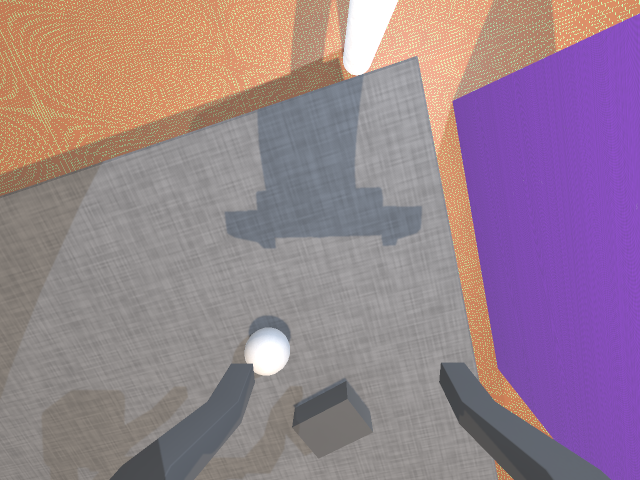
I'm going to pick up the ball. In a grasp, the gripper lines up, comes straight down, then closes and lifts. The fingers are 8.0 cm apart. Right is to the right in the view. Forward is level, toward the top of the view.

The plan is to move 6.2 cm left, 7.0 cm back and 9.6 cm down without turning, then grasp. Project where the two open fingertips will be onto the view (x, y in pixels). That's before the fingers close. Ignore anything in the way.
(213, 361) and (310, 360)

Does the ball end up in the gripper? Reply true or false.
true

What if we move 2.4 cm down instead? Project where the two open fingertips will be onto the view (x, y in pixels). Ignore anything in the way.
(265, 340) and (422, 339)

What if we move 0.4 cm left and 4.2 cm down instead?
(265, 322) and (406, 320)

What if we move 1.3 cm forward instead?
(252, 346) and (443, 345)

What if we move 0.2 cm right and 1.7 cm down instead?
(265, 349) and (431, 348)
